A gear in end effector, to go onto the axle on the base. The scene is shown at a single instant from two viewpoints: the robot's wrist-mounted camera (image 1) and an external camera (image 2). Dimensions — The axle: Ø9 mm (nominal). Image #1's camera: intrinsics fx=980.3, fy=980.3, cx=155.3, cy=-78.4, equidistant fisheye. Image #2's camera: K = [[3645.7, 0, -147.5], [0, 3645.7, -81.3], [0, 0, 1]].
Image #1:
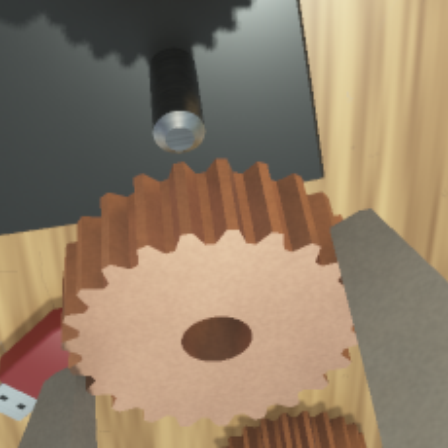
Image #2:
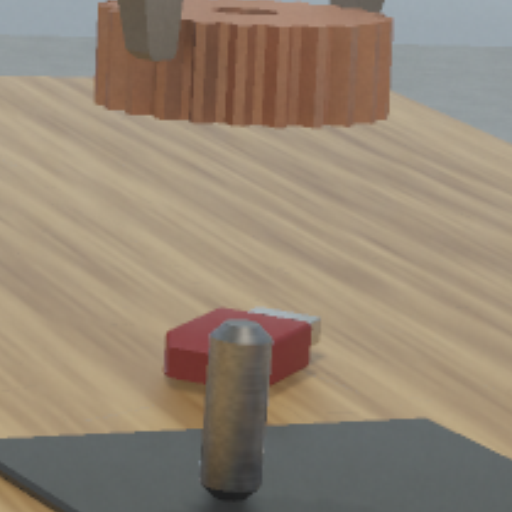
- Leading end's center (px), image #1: [207, 268]
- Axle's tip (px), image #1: [179, 139]
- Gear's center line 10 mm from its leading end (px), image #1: [214, 318]
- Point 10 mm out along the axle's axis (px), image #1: [183, 174]
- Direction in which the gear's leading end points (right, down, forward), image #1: [-0.05, -0.43, 0.90]
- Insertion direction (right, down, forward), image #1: [-0.04, -0.38, 0.92]
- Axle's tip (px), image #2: [242, 323]
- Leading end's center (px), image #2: [240, 108]
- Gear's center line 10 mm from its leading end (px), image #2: [243, 38]
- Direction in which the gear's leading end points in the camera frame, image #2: [-0.04, 1.00, 0.07]
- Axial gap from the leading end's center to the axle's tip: 30.9 mm
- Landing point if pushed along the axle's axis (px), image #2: [224, 320]
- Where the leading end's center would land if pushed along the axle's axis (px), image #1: [192, 146]

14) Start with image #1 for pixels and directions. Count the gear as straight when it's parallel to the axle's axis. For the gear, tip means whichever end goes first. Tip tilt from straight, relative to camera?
3° toward the camera.

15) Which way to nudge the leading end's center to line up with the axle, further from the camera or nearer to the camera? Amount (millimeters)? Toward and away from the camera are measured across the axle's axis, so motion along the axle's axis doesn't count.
Nearer, 1.9 mm

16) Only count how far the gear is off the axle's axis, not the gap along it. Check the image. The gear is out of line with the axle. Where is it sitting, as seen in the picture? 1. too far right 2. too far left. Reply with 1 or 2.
1

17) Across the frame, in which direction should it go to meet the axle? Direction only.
left

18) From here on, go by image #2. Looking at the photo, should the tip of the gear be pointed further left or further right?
It should be pointed further left.

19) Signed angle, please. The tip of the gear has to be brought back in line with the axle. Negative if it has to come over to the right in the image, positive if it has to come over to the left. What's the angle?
2°

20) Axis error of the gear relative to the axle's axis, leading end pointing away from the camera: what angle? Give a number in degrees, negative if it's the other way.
-2
